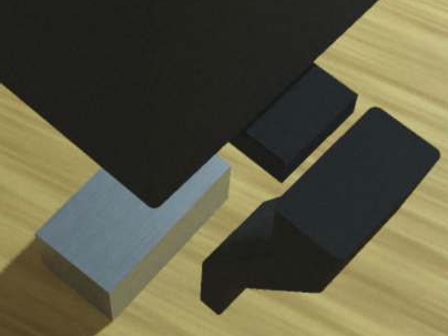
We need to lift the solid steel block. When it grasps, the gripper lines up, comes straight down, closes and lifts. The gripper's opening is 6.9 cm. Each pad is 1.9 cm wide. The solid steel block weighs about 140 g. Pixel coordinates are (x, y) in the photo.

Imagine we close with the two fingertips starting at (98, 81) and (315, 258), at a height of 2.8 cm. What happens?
The fingers miss it, and close on air.
